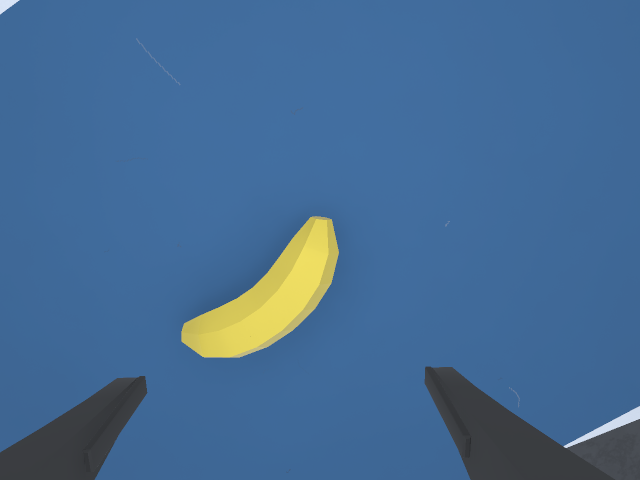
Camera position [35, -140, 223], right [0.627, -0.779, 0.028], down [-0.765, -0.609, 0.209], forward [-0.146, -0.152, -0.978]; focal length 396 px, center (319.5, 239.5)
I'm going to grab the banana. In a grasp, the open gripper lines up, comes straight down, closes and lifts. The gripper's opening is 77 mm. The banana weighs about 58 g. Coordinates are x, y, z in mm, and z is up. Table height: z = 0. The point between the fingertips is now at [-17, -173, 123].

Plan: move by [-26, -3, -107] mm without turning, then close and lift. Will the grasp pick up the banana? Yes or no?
No
